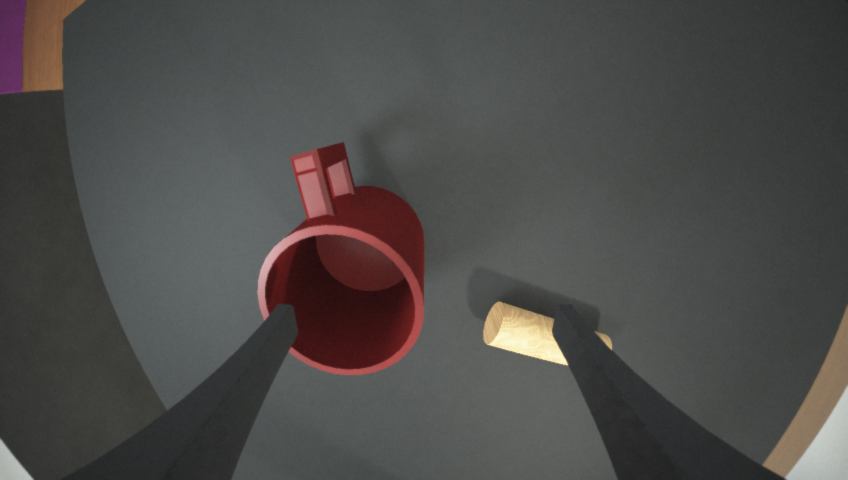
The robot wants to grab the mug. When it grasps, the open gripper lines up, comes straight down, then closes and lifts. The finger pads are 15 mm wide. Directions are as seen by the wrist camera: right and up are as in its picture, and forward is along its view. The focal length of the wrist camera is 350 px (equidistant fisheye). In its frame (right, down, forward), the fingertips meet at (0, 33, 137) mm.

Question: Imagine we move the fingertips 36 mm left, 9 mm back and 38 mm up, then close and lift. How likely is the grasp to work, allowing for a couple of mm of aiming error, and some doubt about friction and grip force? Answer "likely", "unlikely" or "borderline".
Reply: unlikely

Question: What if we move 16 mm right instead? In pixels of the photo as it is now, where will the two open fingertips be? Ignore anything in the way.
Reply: (331, 320) and (587, 316)

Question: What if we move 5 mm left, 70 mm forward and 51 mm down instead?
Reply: (332, 371) and (502, 372)

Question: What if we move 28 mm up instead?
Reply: (293, 252) and (556, 252)

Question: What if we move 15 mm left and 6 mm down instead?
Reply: (265, 329) and (520, 334)
